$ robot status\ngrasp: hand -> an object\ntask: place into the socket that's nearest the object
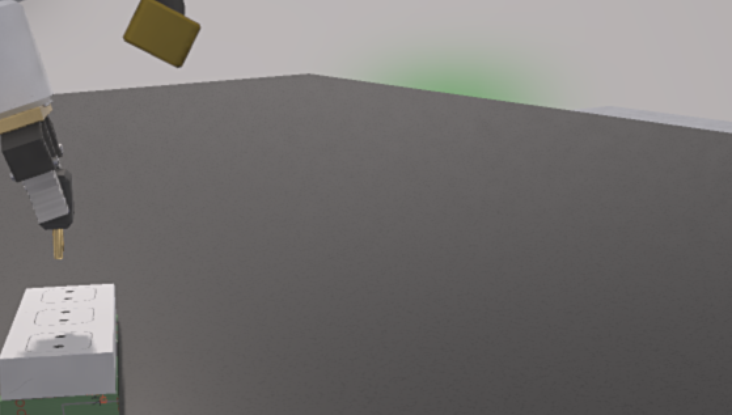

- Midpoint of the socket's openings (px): (64, 316)
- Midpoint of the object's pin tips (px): (59, 255)
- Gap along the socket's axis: 33.7 mm
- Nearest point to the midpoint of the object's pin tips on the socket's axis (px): (60, 250)
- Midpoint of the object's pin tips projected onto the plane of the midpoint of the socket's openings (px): (63, 322)
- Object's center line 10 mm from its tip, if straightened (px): (58, 235)
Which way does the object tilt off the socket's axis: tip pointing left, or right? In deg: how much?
0°
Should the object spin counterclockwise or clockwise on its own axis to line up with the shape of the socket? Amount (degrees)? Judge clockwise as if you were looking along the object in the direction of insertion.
1° clockwise
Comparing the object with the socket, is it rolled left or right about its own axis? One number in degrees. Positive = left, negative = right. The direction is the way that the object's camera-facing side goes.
-1
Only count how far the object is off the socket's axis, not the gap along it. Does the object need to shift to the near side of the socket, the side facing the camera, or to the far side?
far
